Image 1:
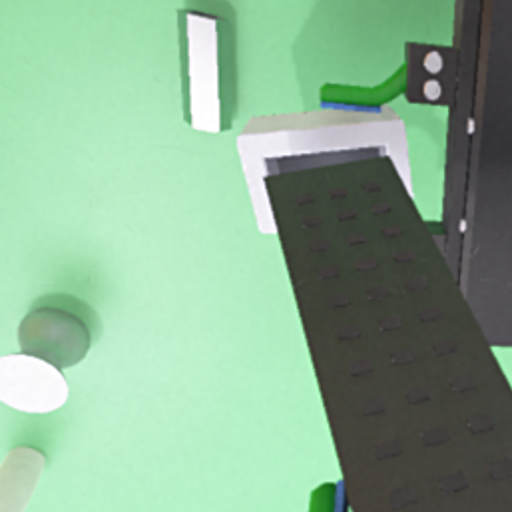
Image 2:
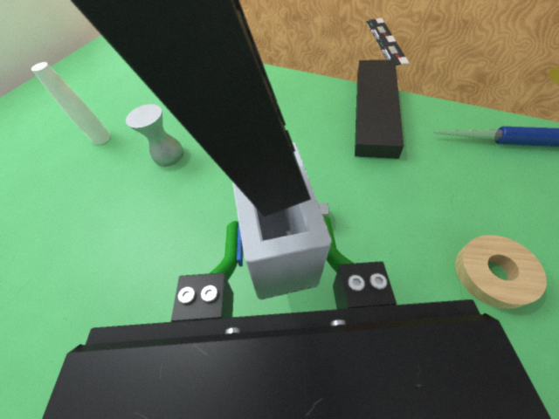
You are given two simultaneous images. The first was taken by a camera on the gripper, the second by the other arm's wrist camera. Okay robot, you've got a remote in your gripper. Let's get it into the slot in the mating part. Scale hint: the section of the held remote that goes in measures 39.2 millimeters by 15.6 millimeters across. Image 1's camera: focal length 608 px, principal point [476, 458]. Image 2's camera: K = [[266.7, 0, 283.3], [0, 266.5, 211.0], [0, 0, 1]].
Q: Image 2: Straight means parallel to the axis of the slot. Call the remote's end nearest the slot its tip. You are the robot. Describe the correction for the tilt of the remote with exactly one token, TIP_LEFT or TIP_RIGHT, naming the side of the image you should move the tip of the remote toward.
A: TIP_LEFT
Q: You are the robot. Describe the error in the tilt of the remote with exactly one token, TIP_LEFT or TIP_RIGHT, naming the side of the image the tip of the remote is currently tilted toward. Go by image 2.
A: TIP_RIGHT
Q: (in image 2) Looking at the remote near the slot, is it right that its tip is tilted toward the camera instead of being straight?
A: No
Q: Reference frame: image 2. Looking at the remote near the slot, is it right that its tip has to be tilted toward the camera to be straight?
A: Yes
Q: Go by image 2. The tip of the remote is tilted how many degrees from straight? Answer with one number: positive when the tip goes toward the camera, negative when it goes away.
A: -10°
